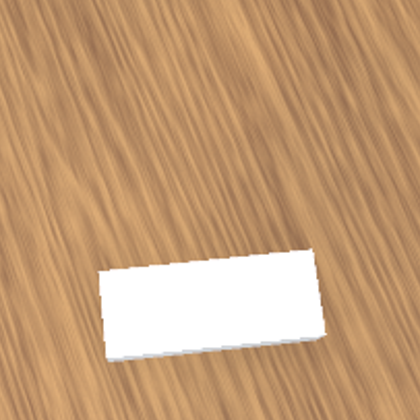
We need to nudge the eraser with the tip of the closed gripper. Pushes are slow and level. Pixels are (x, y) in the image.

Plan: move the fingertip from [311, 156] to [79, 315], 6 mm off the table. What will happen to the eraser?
It slides, and turns counterclockwise by about 15° (seen from above).
